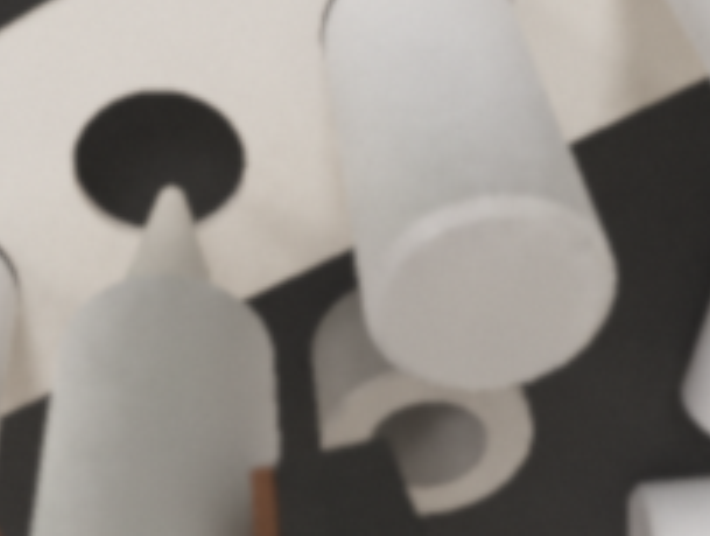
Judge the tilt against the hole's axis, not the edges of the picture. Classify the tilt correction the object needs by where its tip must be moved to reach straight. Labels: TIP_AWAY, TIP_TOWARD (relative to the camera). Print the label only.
TIP_TOWARD

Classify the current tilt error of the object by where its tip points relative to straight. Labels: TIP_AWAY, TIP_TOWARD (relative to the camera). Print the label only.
TIP_AWAY

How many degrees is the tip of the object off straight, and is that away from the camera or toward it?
3°, away from the camera

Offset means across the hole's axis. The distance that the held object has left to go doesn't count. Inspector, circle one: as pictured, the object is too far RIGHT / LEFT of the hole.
Right

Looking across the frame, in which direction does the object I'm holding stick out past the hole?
To the right.

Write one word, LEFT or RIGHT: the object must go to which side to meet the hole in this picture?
LEFT

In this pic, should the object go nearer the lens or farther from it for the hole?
Farther
